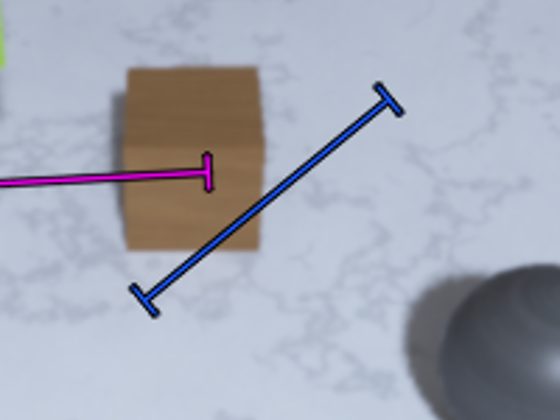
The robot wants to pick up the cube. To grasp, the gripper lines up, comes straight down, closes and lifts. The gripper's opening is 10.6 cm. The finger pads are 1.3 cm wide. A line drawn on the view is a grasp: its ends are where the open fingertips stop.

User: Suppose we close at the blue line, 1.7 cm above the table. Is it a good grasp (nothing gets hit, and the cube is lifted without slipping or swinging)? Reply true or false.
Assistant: false
